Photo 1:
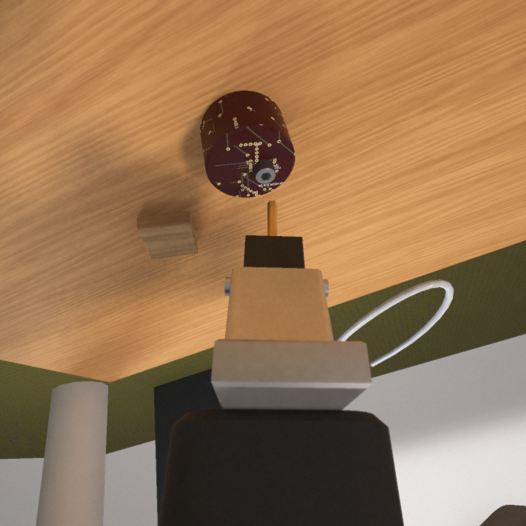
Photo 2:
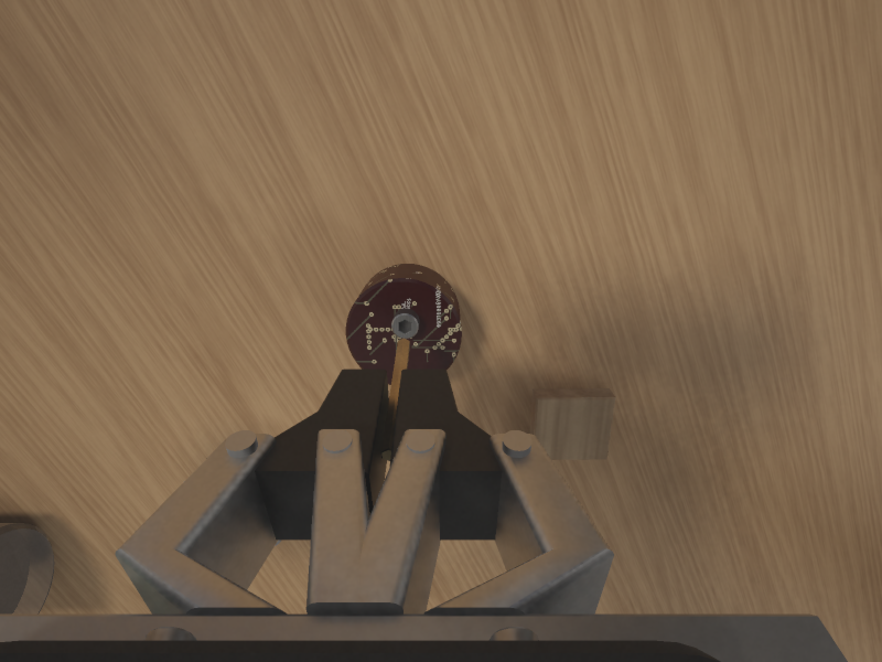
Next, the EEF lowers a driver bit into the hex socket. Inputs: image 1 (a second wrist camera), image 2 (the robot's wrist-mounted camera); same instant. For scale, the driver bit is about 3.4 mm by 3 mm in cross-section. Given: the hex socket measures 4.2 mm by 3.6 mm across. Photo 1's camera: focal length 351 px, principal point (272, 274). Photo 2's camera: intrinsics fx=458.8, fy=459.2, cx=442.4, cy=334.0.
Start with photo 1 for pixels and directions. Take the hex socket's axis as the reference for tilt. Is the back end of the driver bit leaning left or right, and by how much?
Left, 11.1°
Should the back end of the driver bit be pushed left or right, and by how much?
Right, 11.1°
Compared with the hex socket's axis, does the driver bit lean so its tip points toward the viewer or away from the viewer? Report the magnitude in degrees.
2.4° away
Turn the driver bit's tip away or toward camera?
toward
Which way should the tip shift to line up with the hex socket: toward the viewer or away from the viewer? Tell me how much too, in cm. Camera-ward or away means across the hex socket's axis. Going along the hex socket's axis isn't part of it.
0.07 cm toward
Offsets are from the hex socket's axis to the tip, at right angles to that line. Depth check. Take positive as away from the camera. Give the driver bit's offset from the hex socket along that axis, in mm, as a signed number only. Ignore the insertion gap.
+0.7
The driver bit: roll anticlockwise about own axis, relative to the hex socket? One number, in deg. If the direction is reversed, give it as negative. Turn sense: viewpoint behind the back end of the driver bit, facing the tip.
0.0
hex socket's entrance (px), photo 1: (266, 176)
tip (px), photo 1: (272, 202)
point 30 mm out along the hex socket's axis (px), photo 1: (282, 240)
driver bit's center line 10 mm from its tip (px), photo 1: (272, 224)
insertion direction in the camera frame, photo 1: [-0.20, -0.84, 0.50]
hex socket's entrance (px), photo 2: (404, 326)
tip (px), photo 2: (404, 343)
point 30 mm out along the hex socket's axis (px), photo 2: (393, 372)
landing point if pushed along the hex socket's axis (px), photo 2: (407, 327)
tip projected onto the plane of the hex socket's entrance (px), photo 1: (265, 178)
